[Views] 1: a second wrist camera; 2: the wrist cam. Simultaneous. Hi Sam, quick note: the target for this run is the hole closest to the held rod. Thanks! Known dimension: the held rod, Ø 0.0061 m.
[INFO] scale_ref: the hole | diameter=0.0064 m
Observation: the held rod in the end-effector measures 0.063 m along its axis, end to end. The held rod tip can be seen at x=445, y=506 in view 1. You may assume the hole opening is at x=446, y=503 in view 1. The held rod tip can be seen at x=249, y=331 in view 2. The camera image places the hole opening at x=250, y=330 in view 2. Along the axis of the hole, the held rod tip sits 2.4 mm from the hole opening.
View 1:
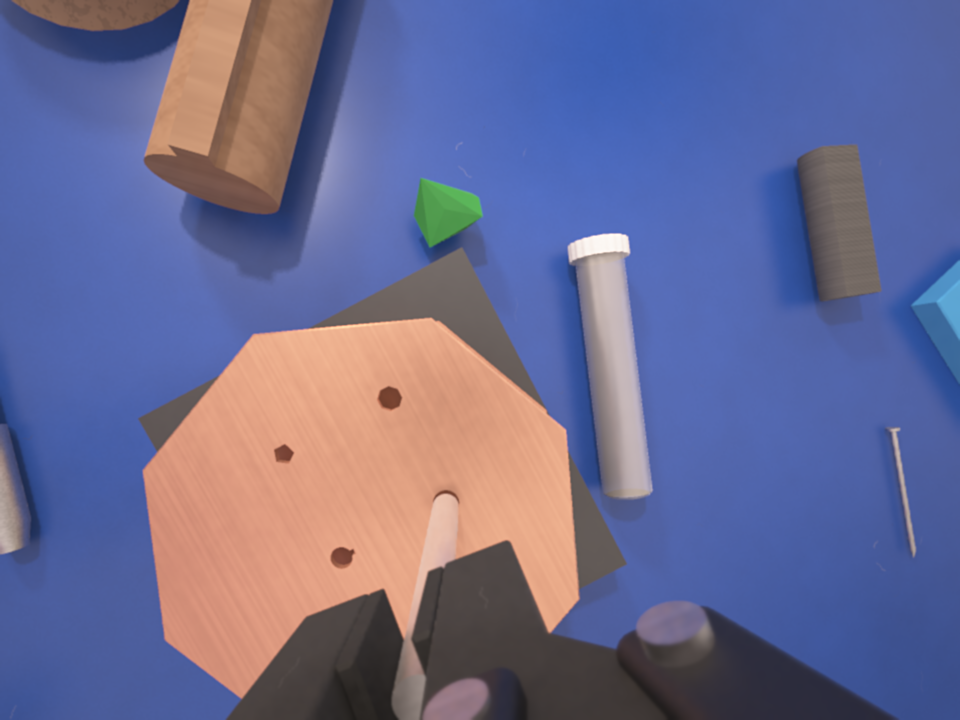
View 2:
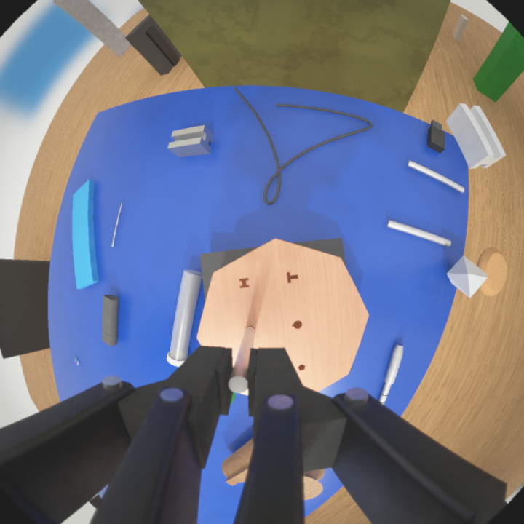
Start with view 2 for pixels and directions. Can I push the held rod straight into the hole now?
Yes. It's lined up and straight, so slide it straight in.
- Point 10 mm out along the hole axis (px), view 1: x=443, y=518
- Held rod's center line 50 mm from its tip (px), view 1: x=428, y=632
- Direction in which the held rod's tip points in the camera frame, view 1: [-0.02, -0.05, 1.00]
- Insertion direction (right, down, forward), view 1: [-0.02, -0.05, 1.00]
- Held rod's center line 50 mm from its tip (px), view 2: x=242, y=367
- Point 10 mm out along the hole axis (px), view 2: x=249, y=335
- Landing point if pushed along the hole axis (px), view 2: x=250, y=330
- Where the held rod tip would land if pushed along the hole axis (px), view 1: x=446, y=503
